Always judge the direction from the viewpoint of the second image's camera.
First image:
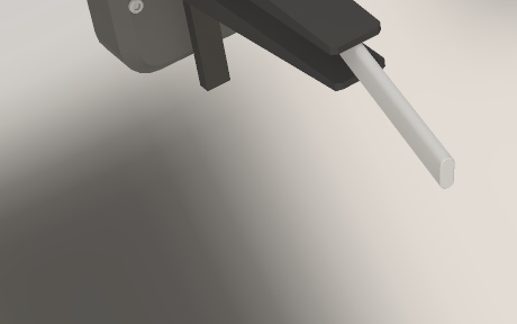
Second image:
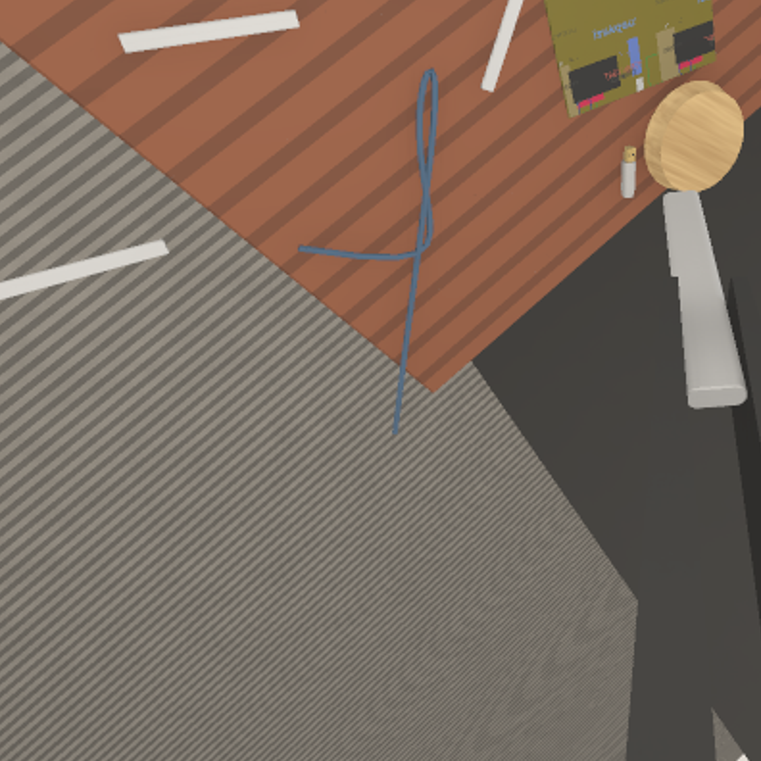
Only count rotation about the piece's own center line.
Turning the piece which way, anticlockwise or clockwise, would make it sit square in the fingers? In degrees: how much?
6° clockwise

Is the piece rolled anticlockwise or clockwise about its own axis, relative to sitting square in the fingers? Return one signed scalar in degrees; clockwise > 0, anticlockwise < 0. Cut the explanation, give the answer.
-6
